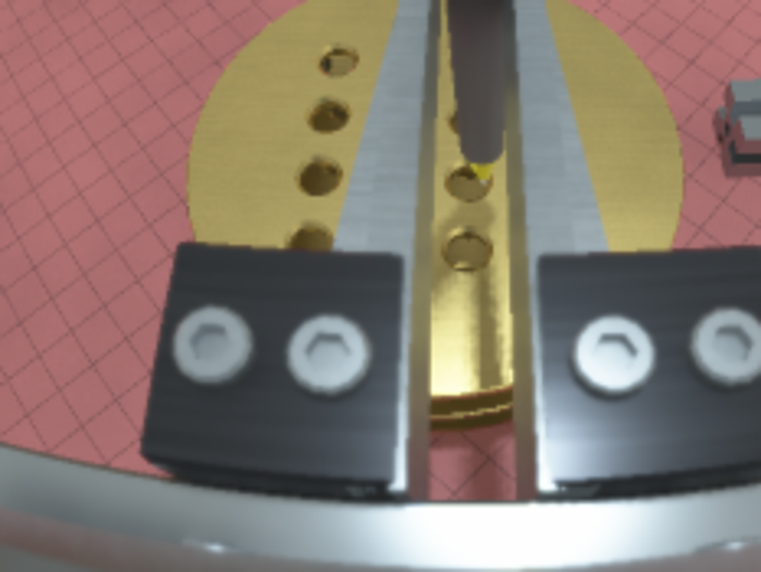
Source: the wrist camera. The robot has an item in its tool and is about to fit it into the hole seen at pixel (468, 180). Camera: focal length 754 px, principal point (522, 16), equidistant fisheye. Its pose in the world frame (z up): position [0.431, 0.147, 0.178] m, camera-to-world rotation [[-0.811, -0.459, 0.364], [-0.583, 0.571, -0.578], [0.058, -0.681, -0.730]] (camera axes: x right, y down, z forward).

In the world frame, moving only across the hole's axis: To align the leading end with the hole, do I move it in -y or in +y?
-y
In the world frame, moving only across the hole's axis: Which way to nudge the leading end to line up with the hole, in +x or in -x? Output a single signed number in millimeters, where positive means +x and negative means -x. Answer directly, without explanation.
6.1
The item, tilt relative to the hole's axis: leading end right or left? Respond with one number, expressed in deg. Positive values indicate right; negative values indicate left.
2.2
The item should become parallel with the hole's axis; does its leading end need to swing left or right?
left
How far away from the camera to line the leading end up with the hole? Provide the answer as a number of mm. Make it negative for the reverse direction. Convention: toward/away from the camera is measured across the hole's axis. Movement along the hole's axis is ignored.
5.8
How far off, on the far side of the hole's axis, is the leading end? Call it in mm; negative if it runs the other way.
-5.8
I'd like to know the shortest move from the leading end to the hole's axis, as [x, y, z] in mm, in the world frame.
[6.1, -2.7, 0.0]
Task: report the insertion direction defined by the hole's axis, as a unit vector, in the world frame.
[0.00, 0.00, -1.00]
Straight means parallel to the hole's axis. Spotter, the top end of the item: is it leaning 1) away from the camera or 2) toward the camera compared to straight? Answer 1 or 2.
2
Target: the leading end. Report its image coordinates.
(484, 184)
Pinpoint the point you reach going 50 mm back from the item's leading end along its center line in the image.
(476, 34)
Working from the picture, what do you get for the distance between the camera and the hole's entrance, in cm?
16.4 cm
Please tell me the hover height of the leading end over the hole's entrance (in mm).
8.6 mm
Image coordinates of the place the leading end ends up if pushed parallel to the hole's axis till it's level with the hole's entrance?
(483, 204)
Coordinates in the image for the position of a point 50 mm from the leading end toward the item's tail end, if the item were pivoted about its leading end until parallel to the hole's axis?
(490, 15)
